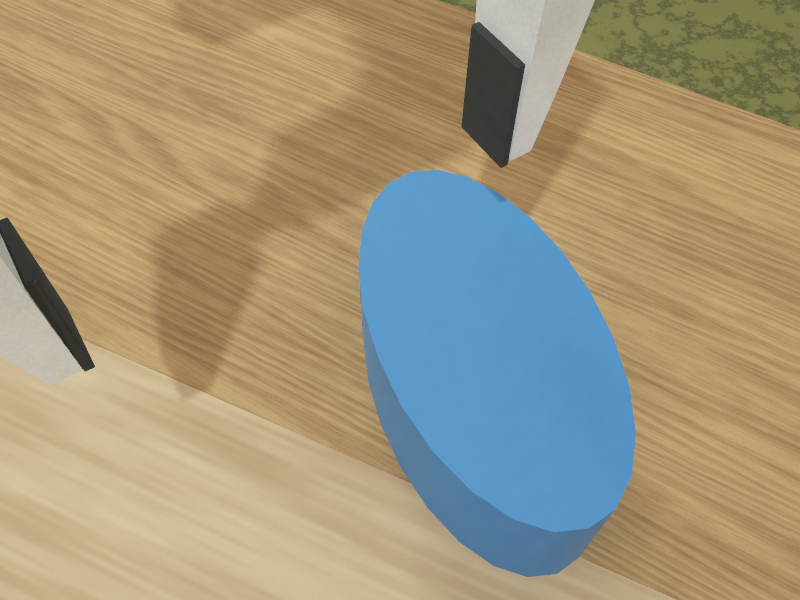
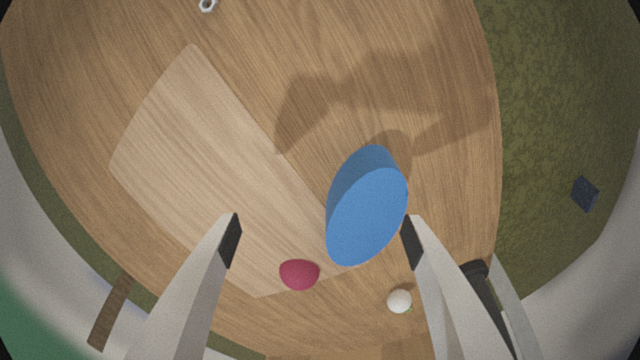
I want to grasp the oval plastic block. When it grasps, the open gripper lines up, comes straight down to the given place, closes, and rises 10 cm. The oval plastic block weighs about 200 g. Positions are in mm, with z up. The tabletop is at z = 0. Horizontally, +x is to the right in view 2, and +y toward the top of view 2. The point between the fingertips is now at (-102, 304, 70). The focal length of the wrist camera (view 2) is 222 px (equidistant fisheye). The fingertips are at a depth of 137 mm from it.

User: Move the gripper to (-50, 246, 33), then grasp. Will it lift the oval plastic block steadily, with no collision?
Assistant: Yes
